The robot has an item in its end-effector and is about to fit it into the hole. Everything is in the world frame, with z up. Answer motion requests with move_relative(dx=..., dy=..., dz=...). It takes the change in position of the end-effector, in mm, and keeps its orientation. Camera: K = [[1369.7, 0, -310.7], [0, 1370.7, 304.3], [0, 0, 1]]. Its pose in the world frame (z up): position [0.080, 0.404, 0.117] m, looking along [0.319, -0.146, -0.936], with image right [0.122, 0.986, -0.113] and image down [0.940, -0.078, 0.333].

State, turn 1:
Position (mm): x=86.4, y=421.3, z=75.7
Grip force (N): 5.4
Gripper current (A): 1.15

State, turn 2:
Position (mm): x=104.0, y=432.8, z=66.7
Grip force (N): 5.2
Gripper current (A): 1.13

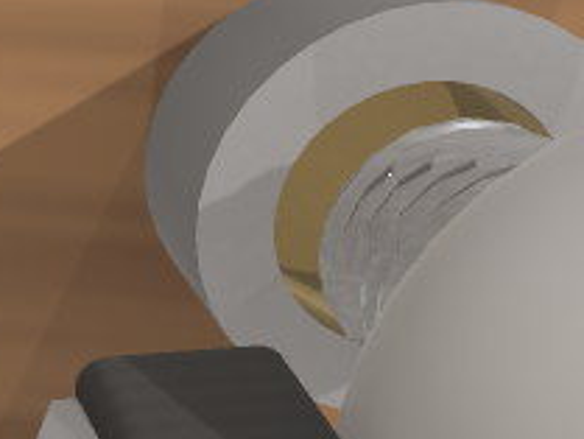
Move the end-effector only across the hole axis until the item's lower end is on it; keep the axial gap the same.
move_relative(dx=0.0, dy=0.1, dz=0.0)
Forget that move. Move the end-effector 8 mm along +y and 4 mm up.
move_relative(dx=0.0, dy=8.0, dz=4.0)
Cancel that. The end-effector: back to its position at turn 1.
move_relative(dx=-17.6, dy=-11.5, dz=9.0)
